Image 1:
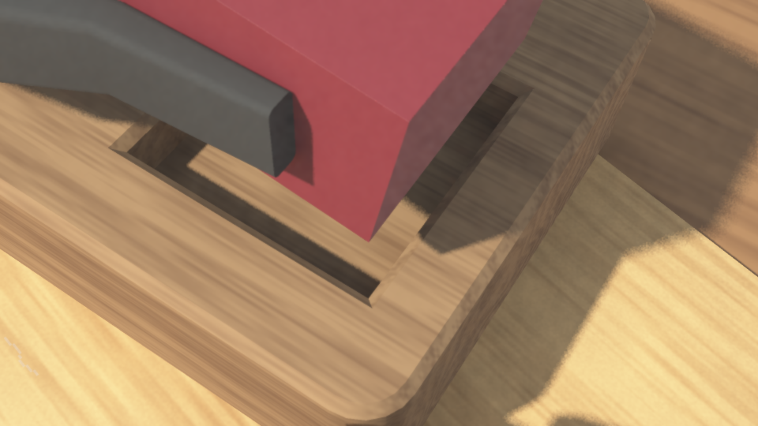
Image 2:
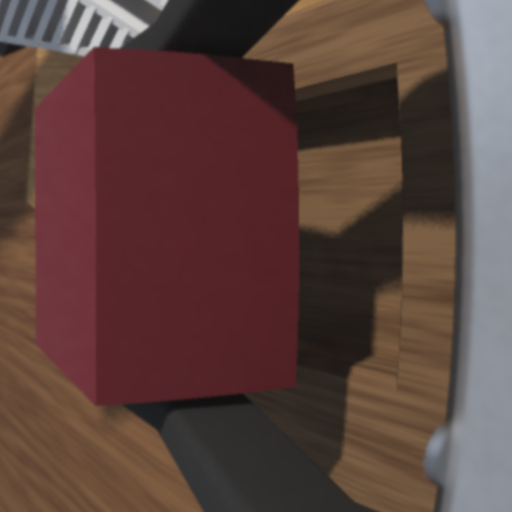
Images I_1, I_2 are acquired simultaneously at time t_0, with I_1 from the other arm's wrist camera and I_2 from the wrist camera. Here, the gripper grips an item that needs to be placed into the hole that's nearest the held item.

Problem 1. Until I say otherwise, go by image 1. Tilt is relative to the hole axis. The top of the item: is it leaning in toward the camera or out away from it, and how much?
In toward the camera, 4 degrees
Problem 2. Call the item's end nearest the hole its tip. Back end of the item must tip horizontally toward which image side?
Left
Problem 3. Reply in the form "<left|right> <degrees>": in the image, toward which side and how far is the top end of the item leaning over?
right 7
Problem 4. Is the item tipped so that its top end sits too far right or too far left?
right
